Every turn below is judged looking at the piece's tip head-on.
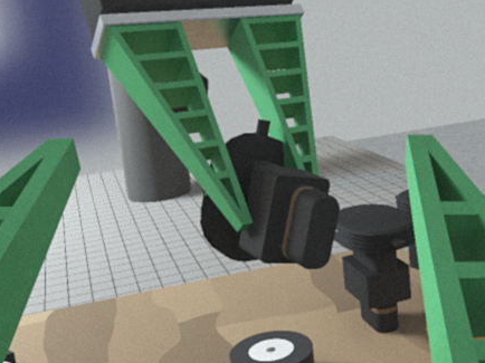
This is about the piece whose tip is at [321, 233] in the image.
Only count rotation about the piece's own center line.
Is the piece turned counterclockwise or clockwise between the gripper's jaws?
Clockwise
